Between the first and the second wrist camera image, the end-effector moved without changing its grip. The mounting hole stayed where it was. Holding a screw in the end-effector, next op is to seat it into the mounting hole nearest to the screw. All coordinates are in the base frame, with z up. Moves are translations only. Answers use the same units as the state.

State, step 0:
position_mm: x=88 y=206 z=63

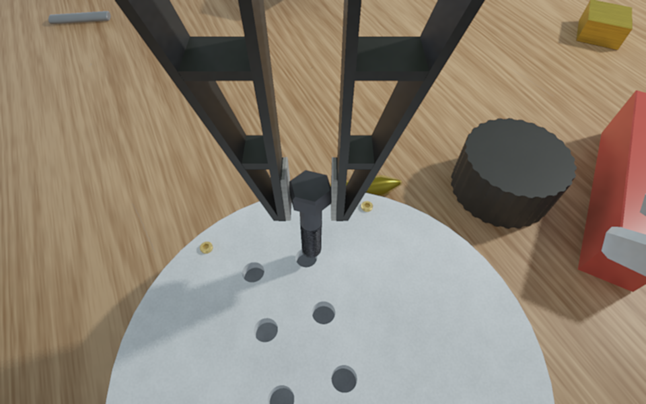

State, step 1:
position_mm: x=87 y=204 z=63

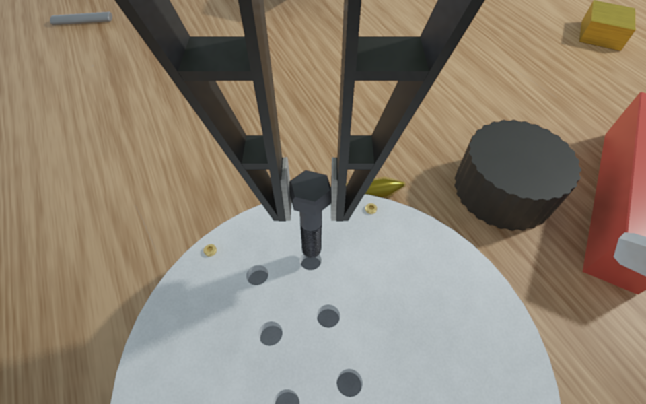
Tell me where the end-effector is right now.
x=87 y=204 z=63
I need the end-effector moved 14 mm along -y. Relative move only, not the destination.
x=0 y=-14 z=0
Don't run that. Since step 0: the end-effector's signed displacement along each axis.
x=-1 y=-2 z=0
